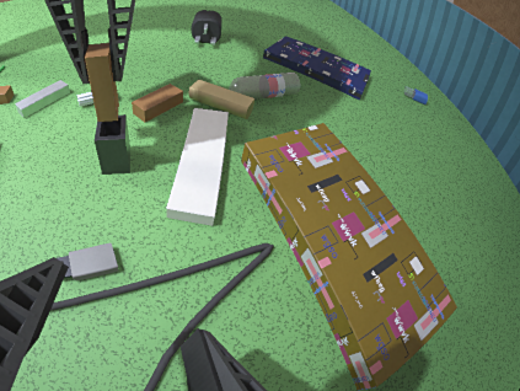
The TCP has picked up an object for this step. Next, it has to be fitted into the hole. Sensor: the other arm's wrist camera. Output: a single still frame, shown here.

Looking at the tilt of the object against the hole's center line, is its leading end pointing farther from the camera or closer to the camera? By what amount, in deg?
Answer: 0.0°
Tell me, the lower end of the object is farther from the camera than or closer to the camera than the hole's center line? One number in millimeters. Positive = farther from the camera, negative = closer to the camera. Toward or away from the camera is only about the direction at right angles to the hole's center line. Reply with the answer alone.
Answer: +0.2
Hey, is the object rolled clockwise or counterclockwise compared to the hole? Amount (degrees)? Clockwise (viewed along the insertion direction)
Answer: 0.0°
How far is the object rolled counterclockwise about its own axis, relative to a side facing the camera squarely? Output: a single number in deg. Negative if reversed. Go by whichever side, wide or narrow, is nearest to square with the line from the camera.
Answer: -10.0
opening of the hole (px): (110, 126)
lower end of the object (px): (108, 112)
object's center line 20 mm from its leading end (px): (104, 88)
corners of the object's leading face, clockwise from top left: (100, 105), (119, 103), (117, 120), (97, 121)
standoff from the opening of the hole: 12.7 mm
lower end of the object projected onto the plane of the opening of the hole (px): (111, 126)
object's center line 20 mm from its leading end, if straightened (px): (104, 88)
